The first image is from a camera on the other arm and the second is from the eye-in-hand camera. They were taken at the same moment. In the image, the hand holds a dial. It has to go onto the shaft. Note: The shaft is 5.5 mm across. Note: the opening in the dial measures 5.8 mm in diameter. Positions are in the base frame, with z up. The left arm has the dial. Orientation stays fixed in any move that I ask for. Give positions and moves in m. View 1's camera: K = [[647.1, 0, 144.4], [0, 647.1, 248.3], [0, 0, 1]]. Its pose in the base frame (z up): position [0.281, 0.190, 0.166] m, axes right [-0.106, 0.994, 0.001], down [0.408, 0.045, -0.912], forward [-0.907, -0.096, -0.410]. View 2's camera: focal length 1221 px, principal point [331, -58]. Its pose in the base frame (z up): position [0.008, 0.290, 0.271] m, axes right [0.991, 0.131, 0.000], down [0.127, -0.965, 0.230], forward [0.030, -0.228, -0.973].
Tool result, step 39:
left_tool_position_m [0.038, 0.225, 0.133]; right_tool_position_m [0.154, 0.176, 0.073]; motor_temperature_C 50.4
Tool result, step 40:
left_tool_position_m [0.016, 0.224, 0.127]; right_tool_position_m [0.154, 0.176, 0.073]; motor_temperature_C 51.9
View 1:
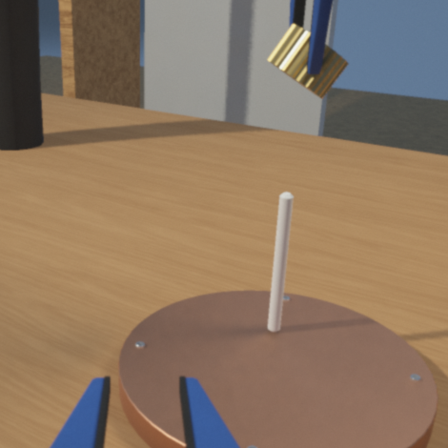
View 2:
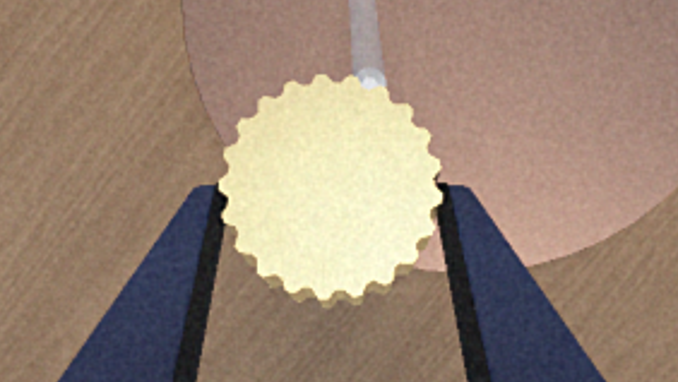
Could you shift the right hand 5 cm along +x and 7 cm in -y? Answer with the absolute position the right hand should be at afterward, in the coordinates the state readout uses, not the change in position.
[0.204, 0.106, 0.073]

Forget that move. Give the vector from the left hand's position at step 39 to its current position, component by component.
[-0.022, -0.001, -0.006]
